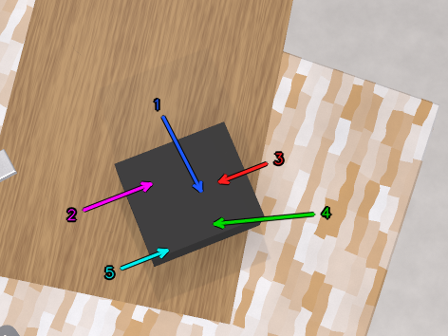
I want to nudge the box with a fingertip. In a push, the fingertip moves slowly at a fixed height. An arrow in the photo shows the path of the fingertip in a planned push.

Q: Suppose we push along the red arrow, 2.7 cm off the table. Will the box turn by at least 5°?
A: No
